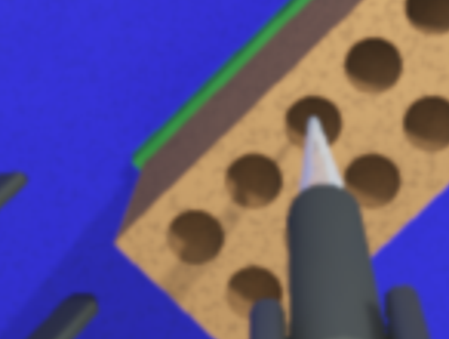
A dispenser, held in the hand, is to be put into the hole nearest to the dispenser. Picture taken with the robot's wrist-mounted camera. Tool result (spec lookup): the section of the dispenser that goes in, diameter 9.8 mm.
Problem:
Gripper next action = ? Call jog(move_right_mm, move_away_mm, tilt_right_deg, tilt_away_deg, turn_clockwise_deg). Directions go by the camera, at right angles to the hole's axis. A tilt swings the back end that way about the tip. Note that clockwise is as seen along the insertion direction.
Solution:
jog(-0.1, 2.0, 0, 0, 0)
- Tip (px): [313, 121]
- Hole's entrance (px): [313, 123]
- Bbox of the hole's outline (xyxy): [283, 95, 342, 152]
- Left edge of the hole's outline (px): [283, 126]
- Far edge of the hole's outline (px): [316, 152]
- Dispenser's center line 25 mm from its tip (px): [317, 161]
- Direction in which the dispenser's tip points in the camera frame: [0.00, -0.12, 0.99]
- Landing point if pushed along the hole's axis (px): [312, 115]
